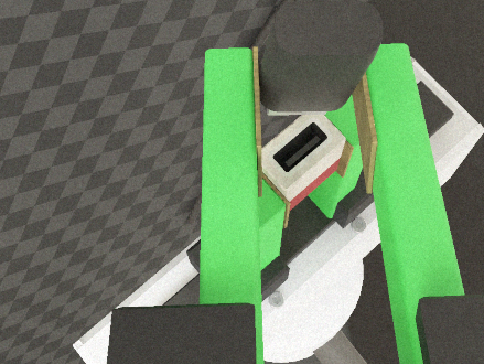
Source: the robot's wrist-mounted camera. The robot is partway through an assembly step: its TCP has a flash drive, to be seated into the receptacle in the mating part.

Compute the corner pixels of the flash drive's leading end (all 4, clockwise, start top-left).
(266, 93), (324, 93), (326, 114), (267, 115)
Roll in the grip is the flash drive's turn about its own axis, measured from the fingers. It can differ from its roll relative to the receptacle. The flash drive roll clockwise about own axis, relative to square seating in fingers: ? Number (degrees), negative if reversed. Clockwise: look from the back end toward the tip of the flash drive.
0
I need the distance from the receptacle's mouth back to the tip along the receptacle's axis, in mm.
20.9
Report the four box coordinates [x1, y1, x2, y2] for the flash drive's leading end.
[266, 93, 326, 115]
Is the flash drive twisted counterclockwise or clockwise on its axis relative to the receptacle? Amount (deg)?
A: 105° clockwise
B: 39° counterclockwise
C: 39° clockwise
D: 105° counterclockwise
C
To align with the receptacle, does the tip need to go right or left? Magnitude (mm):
2.1 mm right
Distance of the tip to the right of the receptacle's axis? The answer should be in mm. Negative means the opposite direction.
-2.1
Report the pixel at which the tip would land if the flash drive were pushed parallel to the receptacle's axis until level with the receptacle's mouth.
(292, 136)
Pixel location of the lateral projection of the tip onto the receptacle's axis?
(305, 116)
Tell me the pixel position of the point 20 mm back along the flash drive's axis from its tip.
(307, 77)
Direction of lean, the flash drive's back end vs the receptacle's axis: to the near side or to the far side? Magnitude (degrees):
5° to the near side
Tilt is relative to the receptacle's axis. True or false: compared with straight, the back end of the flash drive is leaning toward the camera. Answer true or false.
true
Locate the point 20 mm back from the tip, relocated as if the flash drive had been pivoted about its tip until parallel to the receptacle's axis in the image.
(300, 67)
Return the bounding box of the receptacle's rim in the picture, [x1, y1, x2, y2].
[271, 121, 328, 173]
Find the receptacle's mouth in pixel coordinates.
(300, 147)
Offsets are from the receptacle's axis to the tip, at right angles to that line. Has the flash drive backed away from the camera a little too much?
Yes
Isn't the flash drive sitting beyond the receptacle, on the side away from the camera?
Yes
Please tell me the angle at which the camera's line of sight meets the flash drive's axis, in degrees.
16
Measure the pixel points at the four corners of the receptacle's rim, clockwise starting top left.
(271, 156), (313, 121), (328, 137), (286, 173)
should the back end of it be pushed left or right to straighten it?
left
